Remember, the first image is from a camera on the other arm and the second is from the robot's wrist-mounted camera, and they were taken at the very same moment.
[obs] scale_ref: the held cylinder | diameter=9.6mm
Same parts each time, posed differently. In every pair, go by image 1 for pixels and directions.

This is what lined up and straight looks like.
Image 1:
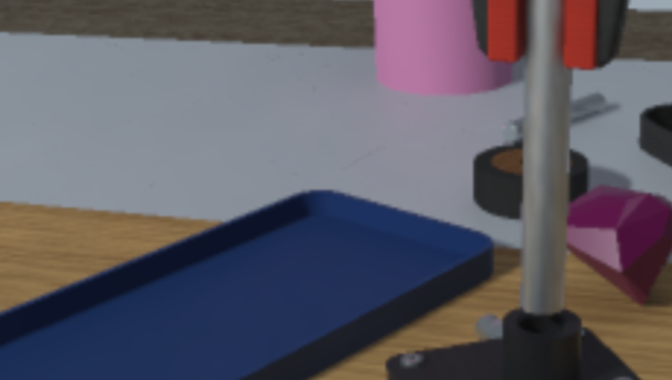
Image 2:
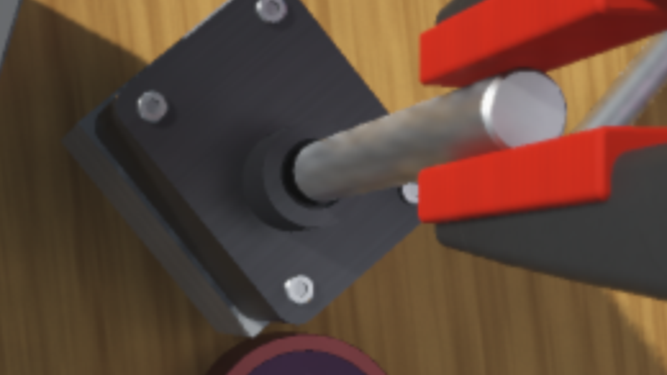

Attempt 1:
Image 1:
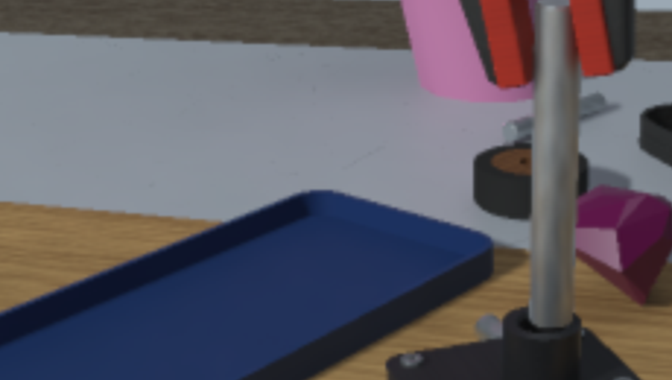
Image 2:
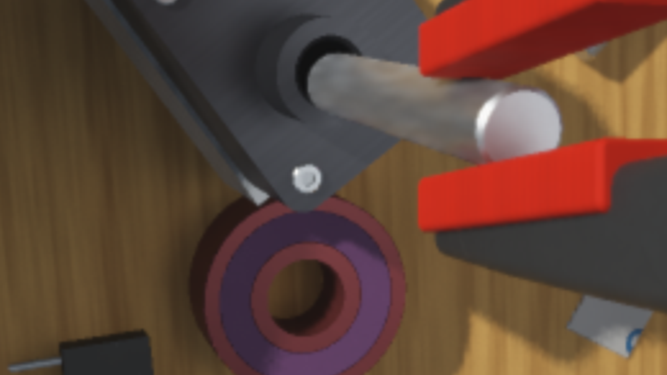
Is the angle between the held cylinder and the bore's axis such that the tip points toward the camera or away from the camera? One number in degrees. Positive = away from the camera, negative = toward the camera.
1.4
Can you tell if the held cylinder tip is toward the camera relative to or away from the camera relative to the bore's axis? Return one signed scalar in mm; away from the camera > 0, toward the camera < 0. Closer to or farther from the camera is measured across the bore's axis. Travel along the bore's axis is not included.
1
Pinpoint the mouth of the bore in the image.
(542, 322)

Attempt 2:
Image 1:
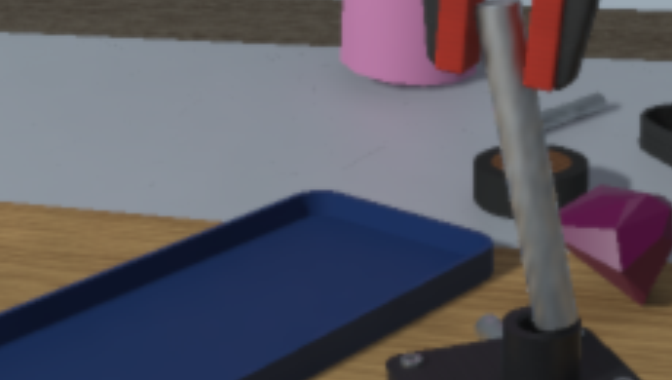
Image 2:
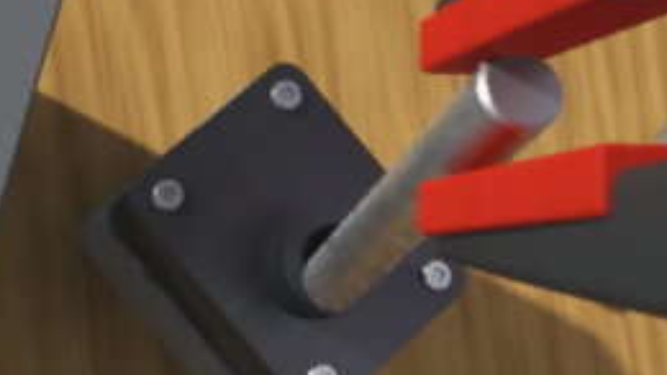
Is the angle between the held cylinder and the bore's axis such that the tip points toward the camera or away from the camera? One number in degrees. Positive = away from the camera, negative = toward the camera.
-2.8
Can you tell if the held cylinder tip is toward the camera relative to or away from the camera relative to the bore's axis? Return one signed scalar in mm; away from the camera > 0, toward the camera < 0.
-2
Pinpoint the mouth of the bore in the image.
(542, 322)

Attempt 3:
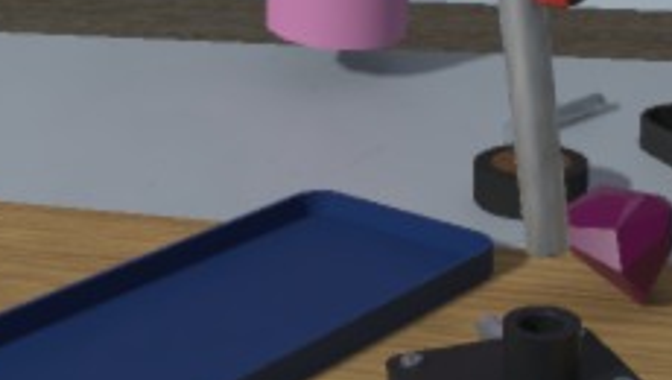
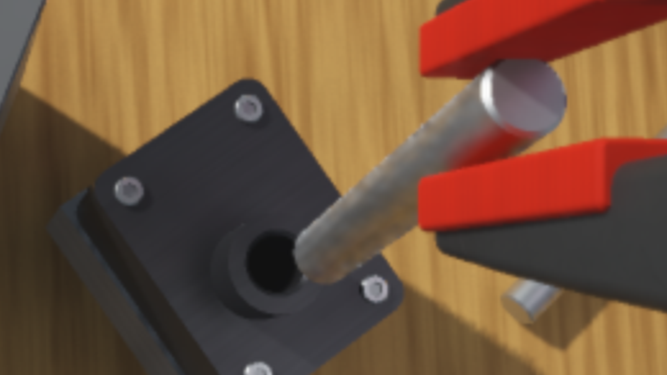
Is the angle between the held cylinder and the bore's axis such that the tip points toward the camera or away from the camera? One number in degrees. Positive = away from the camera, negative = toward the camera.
-1.7
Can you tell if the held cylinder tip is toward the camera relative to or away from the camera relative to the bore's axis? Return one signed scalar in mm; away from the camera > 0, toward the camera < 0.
2
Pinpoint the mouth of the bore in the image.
(542, 322)
